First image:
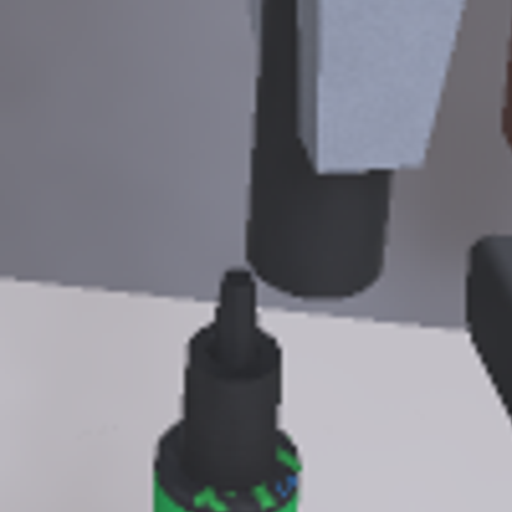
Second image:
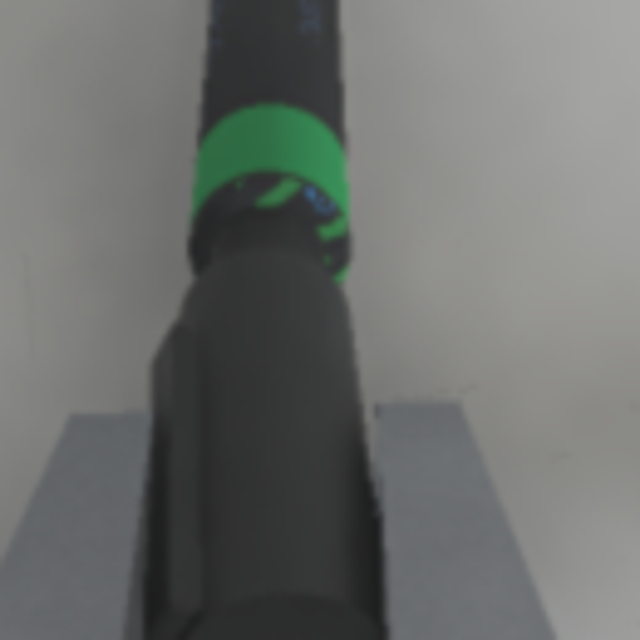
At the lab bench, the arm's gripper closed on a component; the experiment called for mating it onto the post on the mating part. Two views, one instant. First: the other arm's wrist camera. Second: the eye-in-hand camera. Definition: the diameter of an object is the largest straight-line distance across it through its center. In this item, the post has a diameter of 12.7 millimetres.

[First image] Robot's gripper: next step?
Swing the component's tail end 3° further from the camera, pivoting on its leading end. Shift the component 8.7 mm to the left and 2.1 mm nearer to the camera. Then push it straight on.
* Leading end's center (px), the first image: (313, 256)
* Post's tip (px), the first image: (238, 277)
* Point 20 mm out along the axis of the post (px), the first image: (247, 132)
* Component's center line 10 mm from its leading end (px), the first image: (320, 187)
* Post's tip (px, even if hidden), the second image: (266, 389)
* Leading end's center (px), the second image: (264, 324)
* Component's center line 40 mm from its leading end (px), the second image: (281, 597)
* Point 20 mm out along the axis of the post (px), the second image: (264, 512)
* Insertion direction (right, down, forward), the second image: [-0.02, -0.66, 0.75]
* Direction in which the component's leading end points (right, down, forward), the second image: [-0.06, -0.66, 0.75]
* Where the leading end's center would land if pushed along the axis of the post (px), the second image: (265, 310)
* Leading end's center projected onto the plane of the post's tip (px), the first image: (312, 274)
